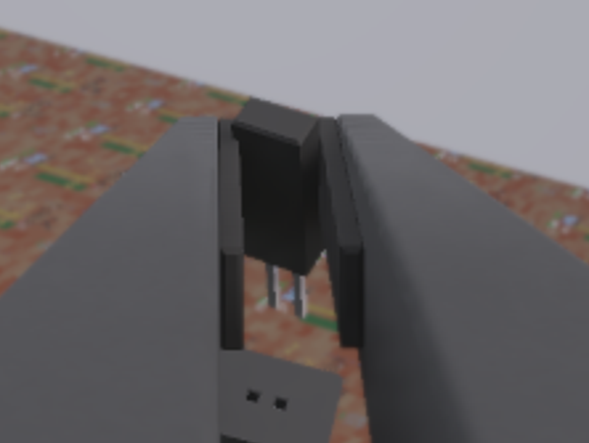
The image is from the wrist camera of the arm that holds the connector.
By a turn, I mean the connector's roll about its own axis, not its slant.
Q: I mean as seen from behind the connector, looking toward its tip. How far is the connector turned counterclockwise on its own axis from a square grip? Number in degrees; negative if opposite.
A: -28.3

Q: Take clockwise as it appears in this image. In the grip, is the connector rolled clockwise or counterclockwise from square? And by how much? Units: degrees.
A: clockwise, 28.3 degrees

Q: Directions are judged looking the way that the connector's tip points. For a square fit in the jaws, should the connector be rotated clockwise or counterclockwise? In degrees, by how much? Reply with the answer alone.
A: counterclockwise, 28.3 degrees
